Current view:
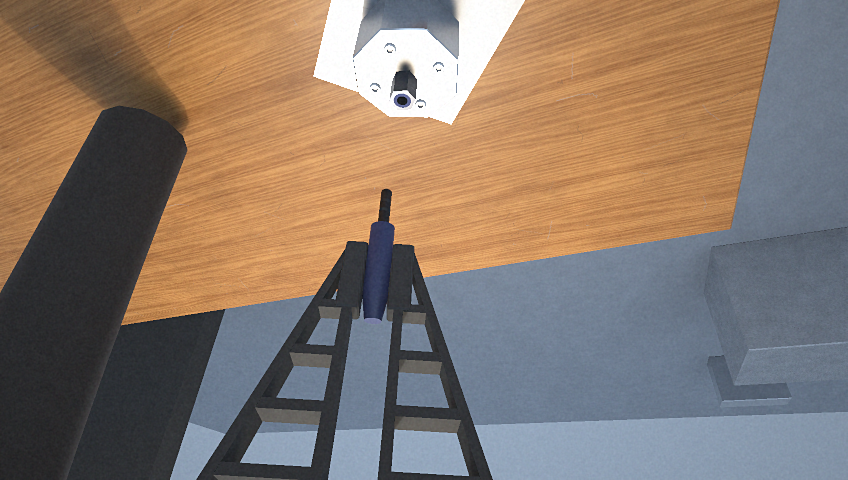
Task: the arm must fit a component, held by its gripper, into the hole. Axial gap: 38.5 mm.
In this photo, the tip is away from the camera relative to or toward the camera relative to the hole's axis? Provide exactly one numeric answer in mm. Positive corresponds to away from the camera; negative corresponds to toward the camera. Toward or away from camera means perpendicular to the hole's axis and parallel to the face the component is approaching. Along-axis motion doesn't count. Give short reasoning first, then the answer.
Tip at [386, 190], hole at [402, 100]
Gap along the axis ≈ 38.5 mm
Pushed straight in, it lands at [396, 111]
Its miss has a component of 11.7 px away from the camera
Scale that way ≈ 2.17 px/mm
Offset = 11.7 / 2.17 = 5.4 mm
=> 5.4
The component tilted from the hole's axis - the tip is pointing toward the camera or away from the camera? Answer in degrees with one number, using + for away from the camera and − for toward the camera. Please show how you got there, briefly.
Tip at [386, 190]
30 mm back along its center line: [377, 274]
If it were straight, that would be at [376, 270]
The difference has a component of 3.7 px away from the camera
At about 1.73 px/mm, that's 3.7 / 1.73 = 2.1 mm
Its rear end leans asin(2.1 / 30) = 4° that way, so its tip points toward the camera
=> -4
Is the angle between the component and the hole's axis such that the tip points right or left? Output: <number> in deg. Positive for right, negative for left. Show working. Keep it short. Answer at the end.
Tip at [386, 190]
30 mm back along its center line: [377, 274]
If it were straight, that would be at [376, 270]
The difference has a component of 1.5 px right
At about 3.48 px/mm, that's 1.5 / 3.48 = 0.4 mm
Its rear end leans asin(0.4 / 30) = 1° that way, so its tip points left
=> -1
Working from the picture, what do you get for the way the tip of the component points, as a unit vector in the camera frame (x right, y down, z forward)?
[0.05, -0.86, 0.51]
